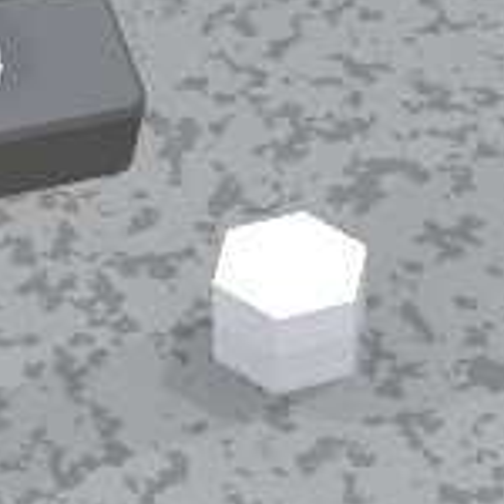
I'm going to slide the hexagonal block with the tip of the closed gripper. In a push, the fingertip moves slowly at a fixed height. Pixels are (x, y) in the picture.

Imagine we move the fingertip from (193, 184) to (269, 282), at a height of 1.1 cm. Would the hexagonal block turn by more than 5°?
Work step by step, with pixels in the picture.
In the picture, it goes mostly down.
The center of mass is at (289, 302). Projected to the push's height, it's at (289, 309).
The push's line passes through the center of mass.
Pushing down, through the center of mass, slides it with almost no turn.
Answer: No.
